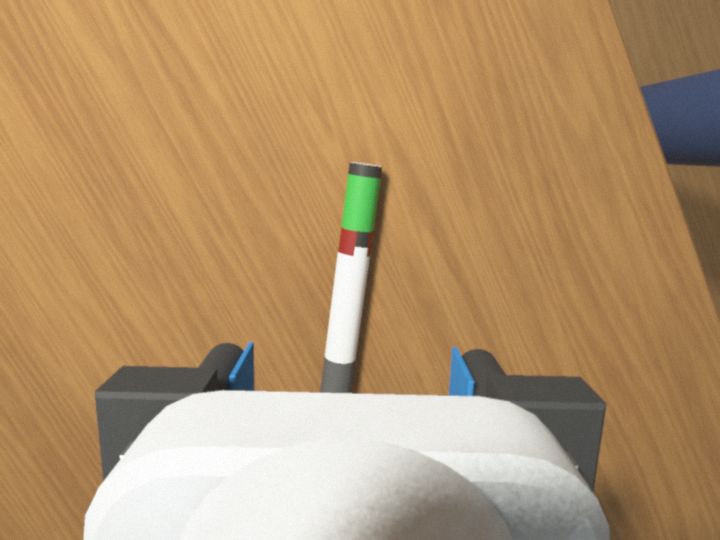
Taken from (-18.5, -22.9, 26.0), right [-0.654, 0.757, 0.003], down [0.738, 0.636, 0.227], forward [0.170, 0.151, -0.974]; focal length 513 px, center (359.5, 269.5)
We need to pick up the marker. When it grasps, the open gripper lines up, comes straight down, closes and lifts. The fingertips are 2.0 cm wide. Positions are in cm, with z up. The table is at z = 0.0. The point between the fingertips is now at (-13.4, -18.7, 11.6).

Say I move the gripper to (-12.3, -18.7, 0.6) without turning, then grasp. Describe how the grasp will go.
It's held firmly, and lifts cleanly.
